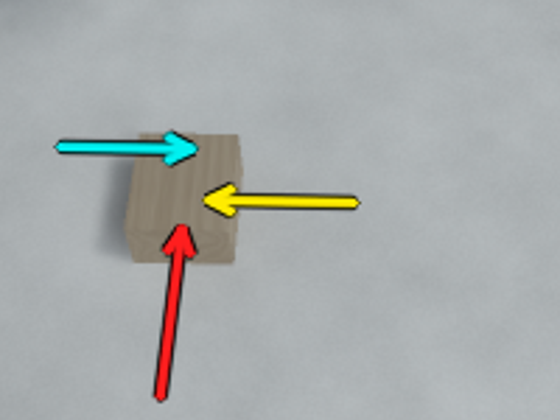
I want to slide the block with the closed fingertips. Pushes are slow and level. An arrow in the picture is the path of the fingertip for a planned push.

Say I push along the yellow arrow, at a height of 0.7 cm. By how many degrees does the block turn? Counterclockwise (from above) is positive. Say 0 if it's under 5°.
0
